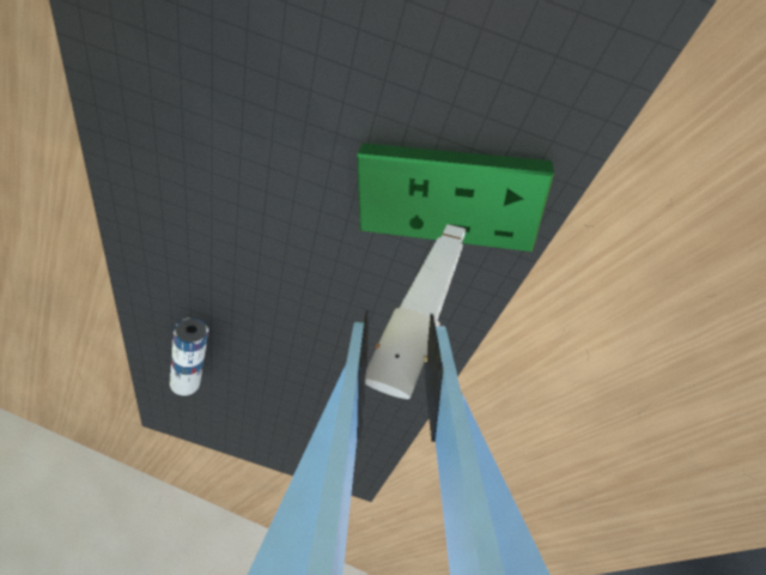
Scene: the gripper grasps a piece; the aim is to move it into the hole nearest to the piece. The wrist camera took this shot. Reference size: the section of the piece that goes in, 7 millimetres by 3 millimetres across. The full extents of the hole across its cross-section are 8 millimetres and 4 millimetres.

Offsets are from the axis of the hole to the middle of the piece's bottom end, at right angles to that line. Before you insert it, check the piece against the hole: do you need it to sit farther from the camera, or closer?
Farther
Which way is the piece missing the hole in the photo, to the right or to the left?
It's missing it to the left.
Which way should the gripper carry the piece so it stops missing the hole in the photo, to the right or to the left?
It should carry it to the right.
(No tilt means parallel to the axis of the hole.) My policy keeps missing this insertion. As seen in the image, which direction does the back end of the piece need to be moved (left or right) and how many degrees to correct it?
Right, 11 degrees
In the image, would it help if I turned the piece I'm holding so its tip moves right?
No
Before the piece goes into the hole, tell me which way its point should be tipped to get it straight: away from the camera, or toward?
Away
